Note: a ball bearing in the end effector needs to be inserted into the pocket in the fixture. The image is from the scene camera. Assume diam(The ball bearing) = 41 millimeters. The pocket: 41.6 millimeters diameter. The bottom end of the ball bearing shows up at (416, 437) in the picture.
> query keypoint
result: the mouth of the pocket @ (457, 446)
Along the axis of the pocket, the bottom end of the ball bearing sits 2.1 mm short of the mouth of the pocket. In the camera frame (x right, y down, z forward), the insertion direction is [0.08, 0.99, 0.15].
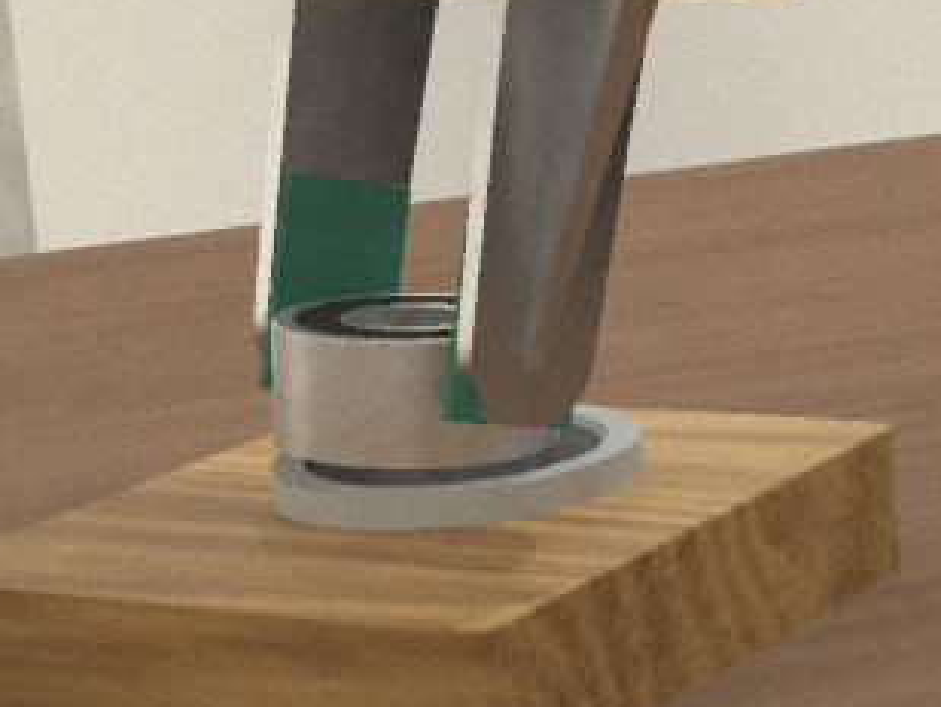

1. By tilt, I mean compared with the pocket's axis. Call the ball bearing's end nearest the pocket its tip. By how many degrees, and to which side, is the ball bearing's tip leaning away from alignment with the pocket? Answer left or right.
5.5 degrees, left
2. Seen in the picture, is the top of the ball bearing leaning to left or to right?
right
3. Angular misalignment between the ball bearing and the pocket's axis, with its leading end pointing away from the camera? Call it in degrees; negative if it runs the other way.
-0.5
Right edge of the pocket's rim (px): (600, 431)
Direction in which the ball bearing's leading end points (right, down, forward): [-0.02, 0.99, 0.13]
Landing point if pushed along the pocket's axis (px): (418, 451)
